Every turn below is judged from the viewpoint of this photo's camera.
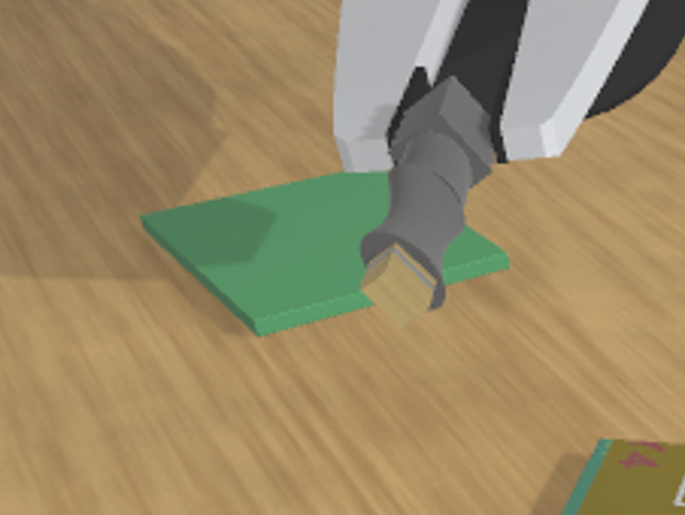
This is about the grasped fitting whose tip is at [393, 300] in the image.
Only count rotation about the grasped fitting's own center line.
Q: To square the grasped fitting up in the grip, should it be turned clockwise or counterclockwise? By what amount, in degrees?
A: clockwise, 31 deg
